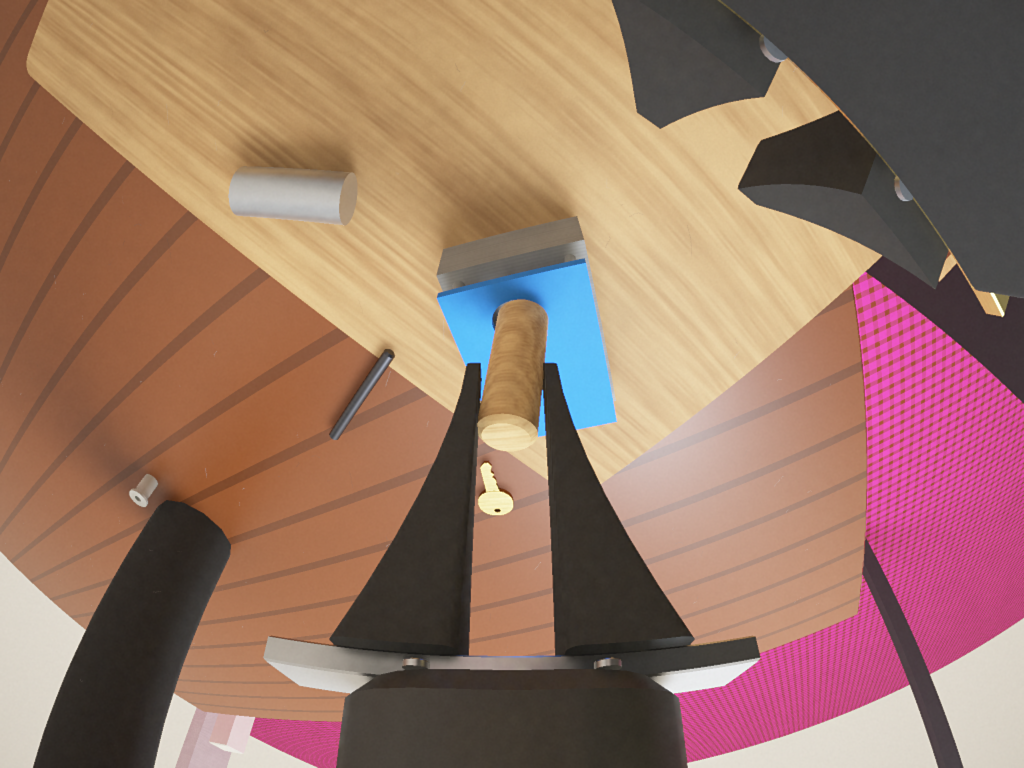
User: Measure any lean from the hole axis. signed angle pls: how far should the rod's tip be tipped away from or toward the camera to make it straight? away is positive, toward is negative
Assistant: +8°
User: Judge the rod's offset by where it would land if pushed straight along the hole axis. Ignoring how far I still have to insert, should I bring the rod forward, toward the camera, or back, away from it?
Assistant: I should bring it back.
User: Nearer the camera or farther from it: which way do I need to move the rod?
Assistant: Farther from it.
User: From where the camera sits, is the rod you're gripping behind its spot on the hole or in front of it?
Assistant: In front
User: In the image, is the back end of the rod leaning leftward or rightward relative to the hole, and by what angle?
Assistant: Leftward, 7°
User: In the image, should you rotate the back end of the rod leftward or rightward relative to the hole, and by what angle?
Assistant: Rightward, 7°
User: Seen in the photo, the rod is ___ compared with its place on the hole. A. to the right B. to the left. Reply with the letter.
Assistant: A
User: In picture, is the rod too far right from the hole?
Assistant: Yes
